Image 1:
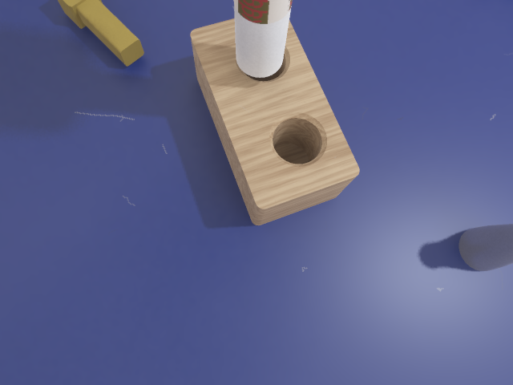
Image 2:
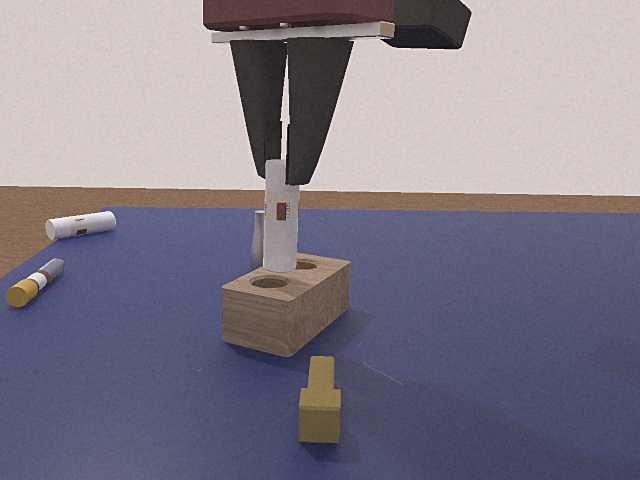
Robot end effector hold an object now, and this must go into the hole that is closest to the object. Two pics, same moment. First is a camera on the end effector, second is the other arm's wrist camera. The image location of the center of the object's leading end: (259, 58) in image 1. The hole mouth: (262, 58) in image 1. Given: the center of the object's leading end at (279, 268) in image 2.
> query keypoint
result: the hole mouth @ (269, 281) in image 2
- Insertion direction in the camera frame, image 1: [-0.07, 0.27, 0.96]
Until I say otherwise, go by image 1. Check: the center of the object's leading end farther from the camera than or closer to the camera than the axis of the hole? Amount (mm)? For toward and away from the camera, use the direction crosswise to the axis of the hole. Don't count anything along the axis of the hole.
Closer, 5.8 mm
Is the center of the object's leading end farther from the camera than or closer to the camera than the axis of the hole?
Closer
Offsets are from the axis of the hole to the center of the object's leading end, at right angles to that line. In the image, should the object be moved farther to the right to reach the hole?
Yes
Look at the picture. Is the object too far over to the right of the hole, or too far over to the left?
left
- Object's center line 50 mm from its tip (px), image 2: (282, 180)
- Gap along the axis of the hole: 7.2 mm
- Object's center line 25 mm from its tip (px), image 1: (262, 11)
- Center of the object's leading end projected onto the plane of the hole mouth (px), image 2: (279, 280)
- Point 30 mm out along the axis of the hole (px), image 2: (270, 229)
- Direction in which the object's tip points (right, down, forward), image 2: [-0.05, 0.96, 0.27]
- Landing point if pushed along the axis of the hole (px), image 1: (258, 69)
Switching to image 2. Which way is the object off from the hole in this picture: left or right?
right
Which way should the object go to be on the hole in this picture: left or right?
left
